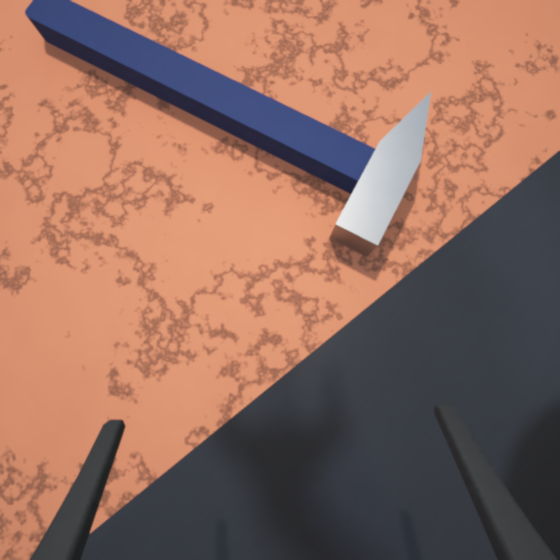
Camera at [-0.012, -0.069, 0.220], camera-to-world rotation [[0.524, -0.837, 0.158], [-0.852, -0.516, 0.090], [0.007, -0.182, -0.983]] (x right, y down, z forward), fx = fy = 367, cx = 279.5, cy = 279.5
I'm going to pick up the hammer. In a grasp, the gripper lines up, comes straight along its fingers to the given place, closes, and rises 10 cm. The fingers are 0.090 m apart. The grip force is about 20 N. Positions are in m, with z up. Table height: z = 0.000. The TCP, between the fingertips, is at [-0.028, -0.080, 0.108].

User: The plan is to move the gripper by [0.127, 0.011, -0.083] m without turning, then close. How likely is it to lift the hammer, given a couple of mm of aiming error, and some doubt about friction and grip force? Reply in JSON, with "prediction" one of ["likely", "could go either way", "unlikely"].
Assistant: {"prediction": "unlikely"}
